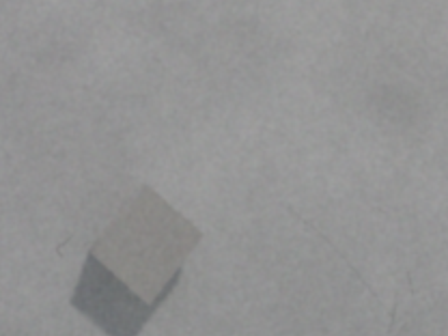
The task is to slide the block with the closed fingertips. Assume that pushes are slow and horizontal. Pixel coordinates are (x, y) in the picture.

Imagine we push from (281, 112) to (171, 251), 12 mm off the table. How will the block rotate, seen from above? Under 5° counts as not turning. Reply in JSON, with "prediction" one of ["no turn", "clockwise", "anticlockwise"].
{"prediction": "clockwise"}
